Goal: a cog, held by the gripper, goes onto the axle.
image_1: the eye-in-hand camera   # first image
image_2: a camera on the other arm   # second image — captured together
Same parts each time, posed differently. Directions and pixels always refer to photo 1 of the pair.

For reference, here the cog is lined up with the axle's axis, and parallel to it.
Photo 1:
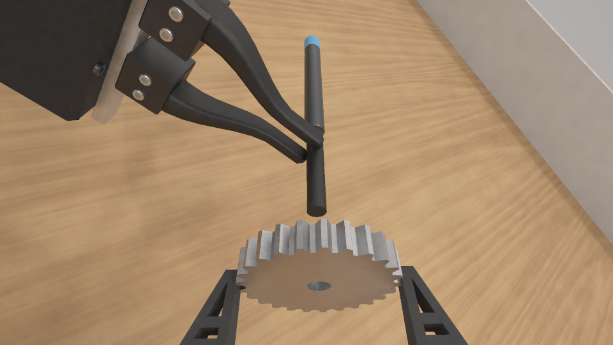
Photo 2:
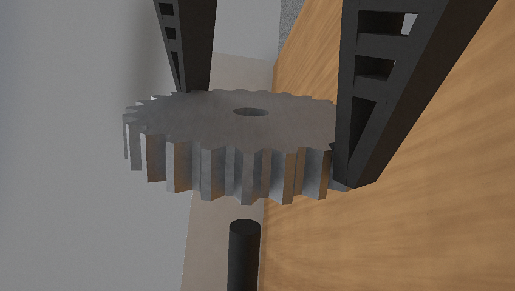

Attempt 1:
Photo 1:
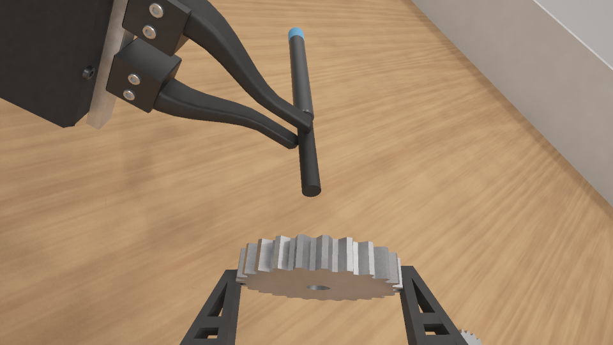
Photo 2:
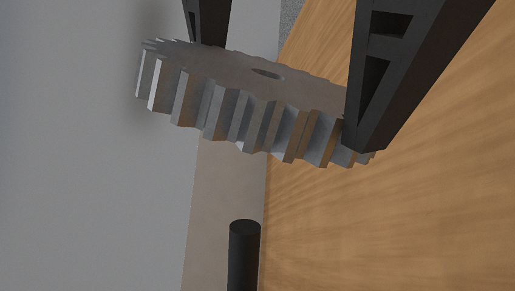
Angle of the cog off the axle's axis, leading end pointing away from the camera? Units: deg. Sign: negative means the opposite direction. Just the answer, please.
-10

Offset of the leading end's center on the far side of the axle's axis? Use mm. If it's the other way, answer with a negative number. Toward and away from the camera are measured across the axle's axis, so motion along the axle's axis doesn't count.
1.7
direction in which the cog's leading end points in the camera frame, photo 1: [0.05, -0.86, 0.51]

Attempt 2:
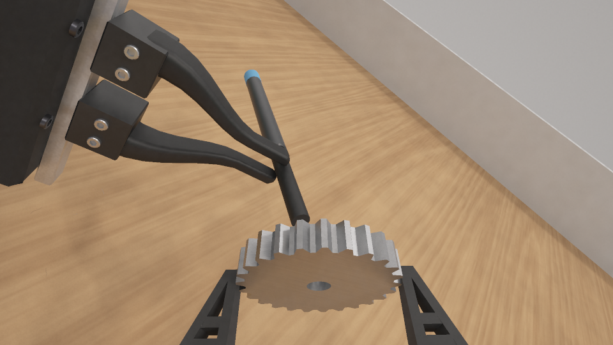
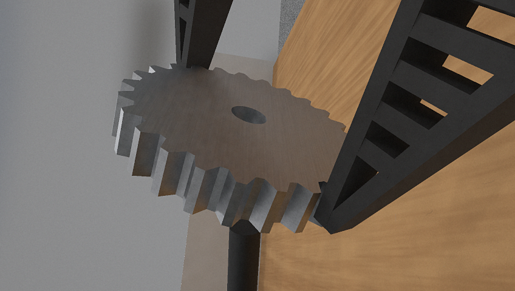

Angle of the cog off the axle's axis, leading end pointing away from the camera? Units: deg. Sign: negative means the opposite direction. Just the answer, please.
-4

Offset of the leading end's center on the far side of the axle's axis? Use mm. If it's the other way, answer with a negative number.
-2.2
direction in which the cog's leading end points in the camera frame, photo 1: [-0.01, -0.75, 0.66]

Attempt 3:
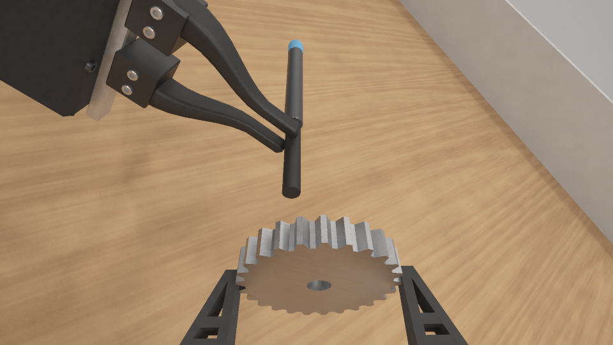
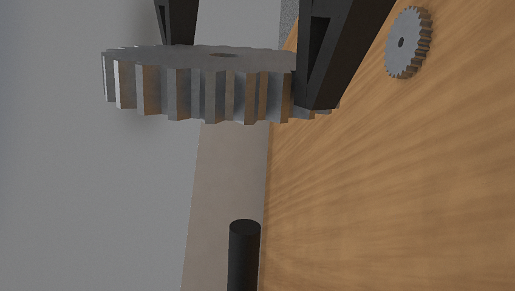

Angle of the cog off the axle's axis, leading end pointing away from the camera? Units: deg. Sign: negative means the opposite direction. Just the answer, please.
0

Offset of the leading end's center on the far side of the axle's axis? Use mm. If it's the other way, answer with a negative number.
-1.0
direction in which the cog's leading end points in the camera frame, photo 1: [-0.01, -0.72, 0.69]
